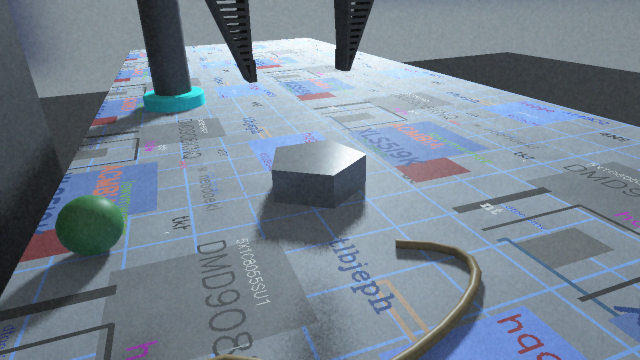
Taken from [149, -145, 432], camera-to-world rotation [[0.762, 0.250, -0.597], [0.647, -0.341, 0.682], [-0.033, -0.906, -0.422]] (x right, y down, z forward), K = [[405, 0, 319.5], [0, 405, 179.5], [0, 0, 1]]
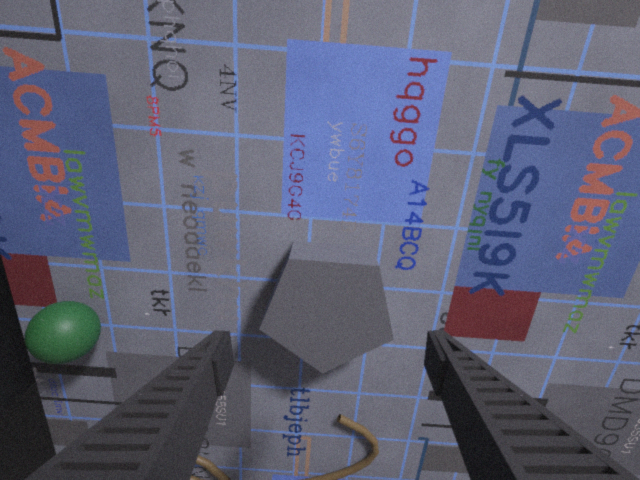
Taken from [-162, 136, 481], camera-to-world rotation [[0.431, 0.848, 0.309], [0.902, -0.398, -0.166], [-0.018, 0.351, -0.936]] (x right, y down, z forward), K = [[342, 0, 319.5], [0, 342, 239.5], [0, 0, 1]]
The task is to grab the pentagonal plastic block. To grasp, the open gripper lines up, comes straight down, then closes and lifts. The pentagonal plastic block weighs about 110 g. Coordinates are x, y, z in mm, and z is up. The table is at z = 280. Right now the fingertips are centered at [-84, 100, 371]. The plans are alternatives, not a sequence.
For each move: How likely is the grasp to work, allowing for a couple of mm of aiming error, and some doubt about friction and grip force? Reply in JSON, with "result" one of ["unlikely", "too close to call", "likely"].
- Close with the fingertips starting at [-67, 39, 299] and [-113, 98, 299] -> {"result": "likely"}
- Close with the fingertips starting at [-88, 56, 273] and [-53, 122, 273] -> {"result": "unlikely"}
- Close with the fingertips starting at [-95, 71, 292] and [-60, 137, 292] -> {"result": "likely"}
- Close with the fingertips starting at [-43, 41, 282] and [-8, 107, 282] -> {"result": "unlikely"}
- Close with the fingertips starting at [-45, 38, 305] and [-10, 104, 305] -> {"result": "unlikely"}
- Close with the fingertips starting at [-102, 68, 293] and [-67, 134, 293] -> {"result": "likely"}
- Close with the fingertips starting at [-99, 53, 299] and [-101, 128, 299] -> {"result": "unlikely"}
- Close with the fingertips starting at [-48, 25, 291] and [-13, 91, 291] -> {"result": "unlikely"}
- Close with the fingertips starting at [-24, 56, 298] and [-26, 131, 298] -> {"result": "too close to call"}
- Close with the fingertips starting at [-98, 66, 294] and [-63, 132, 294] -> {"result": "likely"}
